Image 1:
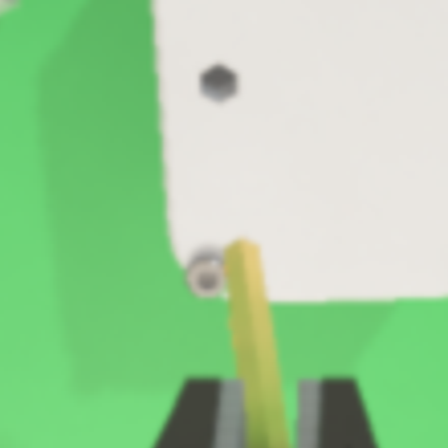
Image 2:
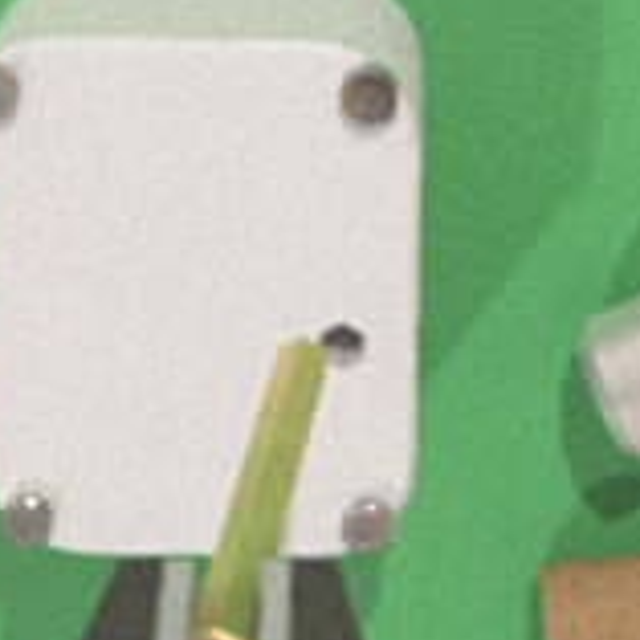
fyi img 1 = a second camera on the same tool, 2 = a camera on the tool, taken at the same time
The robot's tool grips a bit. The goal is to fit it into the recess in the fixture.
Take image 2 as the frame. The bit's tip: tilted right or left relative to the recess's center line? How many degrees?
Right, 4°

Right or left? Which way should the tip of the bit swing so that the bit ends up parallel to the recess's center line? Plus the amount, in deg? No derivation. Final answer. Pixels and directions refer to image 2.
Left, 4°

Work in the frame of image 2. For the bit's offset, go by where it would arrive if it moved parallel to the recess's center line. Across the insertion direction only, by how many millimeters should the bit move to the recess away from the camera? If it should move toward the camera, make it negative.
+11.7 mm
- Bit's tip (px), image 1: (241, 254)
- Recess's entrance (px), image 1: (219, 83)
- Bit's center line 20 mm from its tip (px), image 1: (251, 328)
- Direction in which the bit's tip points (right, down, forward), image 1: [-0.11, -0.55, 0.83]
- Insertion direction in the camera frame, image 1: [-0.05, -0.55, 0.83]
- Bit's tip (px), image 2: (302, 358)
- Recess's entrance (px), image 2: (342, 346)
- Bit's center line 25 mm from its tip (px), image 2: (271, 468)
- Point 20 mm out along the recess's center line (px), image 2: (334, 422)
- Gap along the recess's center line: 30.0 mm
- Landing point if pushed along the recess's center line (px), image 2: (317, 248)
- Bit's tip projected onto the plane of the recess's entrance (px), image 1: (241, 162)

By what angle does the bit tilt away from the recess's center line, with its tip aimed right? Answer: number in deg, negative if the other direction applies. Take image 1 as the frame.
-4

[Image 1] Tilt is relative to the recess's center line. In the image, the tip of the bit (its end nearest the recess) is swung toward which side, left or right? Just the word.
left
